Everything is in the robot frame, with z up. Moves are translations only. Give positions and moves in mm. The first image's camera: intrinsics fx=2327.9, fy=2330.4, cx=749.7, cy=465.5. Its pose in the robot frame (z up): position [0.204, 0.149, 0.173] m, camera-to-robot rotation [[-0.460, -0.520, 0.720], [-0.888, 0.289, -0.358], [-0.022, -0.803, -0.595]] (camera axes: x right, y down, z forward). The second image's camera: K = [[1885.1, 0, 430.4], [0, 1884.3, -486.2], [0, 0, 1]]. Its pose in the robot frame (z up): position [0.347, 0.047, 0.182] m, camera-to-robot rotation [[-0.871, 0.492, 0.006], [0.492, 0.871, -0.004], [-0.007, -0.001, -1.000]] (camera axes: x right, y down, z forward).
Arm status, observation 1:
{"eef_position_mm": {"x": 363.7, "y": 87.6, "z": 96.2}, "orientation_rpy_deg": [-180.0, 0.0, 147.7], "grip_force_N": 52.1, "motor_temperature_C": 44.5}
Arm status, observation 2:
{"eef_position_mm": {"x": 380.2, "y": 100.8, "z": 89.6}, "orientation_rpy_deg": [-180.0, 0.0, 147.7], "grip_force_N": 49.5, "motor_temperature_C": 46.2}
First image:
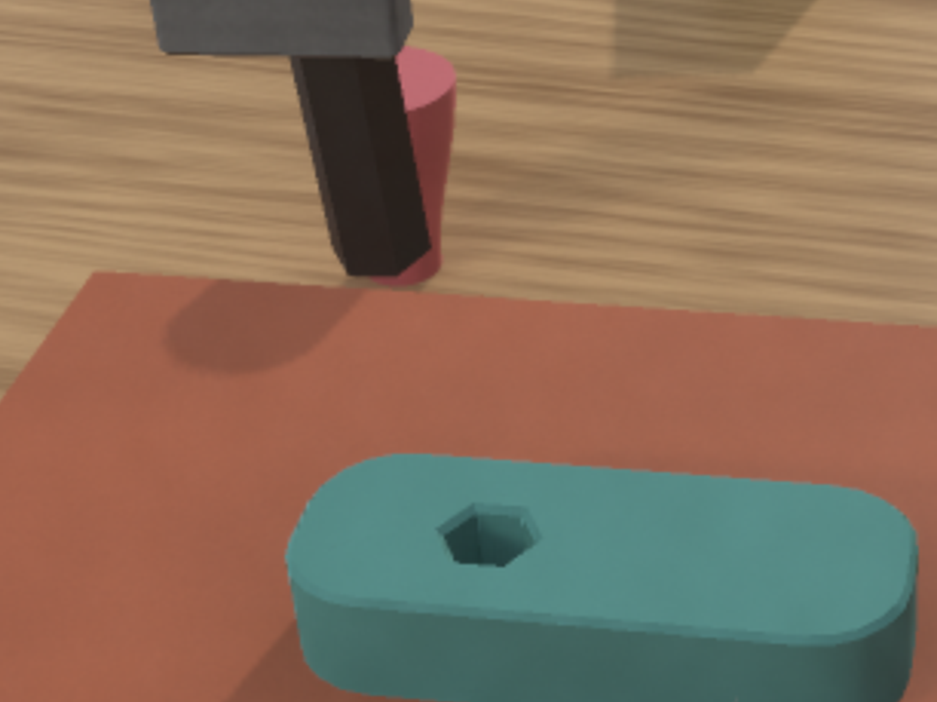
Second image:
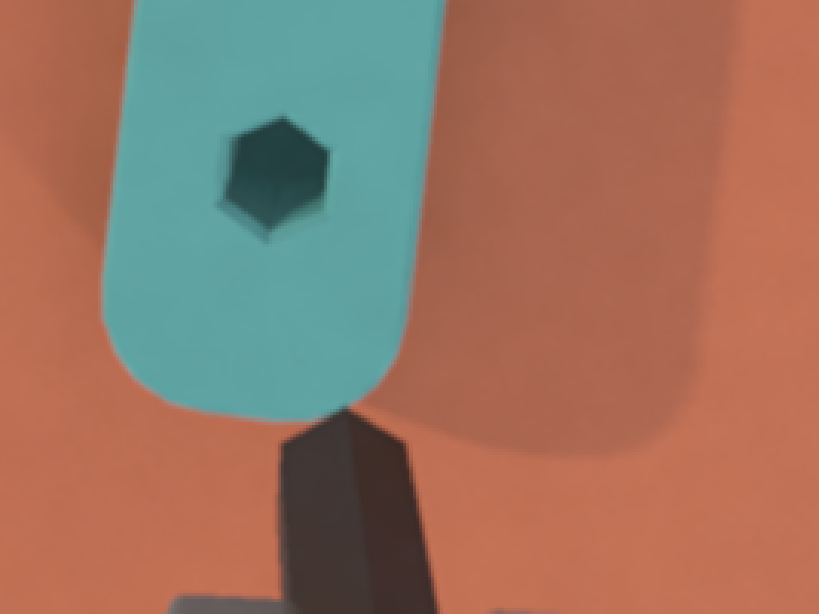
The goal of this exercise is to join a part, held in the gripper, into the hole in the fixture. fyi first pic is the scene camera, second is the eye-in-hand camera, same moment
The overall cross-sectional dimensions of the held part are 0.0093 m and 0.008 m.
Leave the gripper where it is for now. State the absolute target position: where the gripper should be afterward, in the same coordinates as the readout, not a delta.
{"x": 380.2, "y": 100.8, "z": 89.6}
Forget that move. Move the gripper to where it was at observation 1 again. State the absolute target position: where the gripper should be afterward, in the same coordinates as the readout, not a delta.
{"x": 363.7, "y": 87.6, "z": 96.2}
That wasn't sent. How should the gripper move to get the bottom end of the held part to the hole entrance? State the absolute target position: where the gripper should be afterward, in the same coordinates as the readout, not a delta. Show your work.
Now at {"x": 380.2, "y": 100.8, "z": 89.6}
Move by {"x": 3.9, "y": -8.3, "z": -38.4}
x: 380.2 + 3.9 = 384.1
y: 100.8 - 8.3 = 92.5
z: 89.6 - 38.4 = 51.2
Answer: {"x": 384.1, "y": 92.5, "z": 51.2}
